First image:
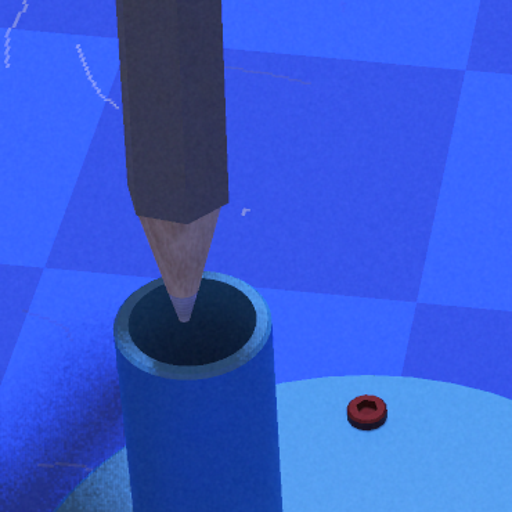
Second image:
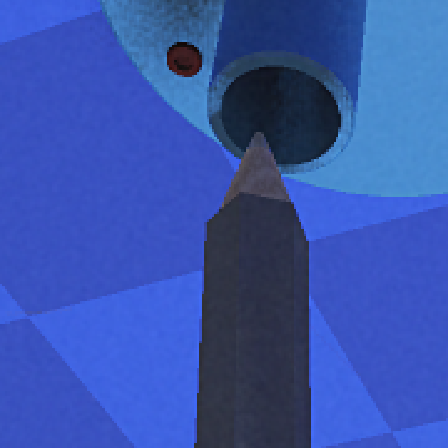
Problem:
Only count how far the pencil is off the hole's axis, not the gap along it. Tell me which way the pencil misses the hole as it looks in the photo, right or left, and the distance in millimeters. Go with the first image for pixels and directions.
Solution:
Left, 0.8 millimeters
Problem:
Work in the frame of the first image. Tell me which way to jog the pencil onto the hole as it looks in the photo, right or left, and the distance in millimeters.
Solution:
Right, 0.8 millimeters
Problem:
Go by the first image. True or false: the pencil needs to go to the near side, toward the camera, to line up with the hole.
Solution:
False
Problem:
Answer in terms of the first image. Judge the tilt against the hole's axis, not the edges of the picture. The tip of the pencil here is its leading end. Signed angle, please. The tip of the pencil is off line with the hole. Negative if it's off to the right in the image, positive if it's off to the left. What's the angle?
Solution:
2°
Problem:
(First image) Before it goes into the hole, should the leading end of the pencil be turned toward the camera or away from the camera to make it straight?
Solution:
away
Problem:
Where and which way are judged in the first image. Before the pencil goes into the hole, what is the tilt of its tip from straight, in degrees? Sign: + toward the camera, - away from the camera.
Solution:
+5°
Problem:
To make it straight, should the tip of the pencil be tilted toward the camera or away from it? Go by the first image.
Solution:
The tip should be tilted 5° away from the camera.
